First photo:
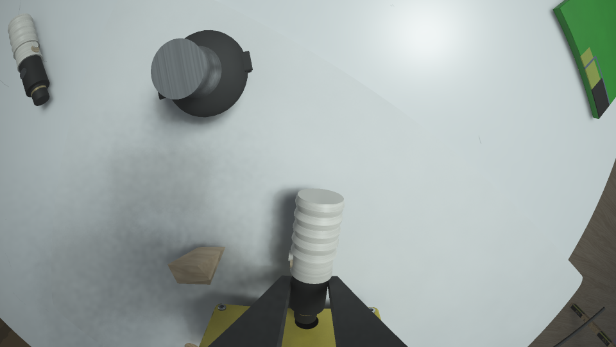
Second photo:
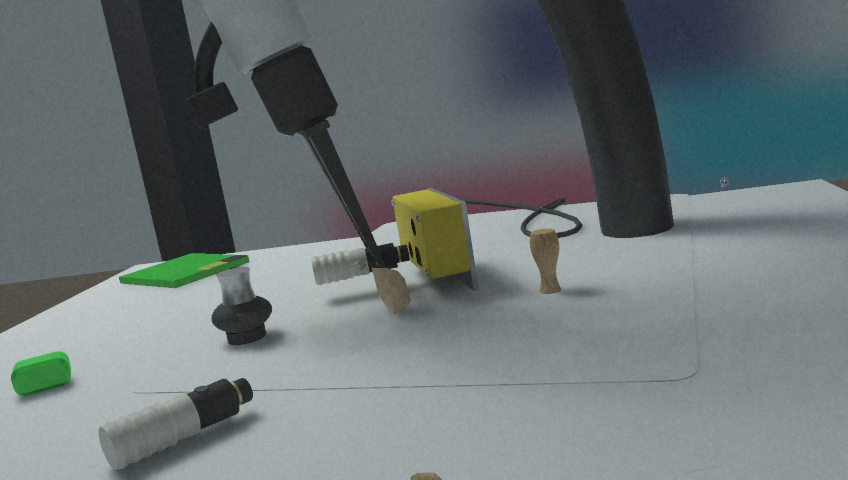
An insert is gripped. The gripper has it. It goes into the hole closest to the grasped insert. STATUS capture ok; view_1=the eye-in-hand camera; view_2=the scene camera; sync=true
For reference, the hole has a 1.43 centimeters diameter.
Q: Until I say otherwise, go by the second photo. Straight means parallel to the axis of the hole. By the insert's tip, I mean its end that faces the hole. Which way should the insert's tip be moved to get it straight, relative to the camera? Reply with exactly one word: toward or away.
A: away

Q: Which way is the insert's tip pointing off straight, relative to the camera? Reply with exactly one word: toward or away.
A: toward

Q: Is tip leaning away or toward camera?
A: toward

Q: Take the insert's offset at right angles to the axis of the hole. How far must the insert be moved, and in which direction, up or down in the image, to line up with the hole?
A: 1.3 mm up
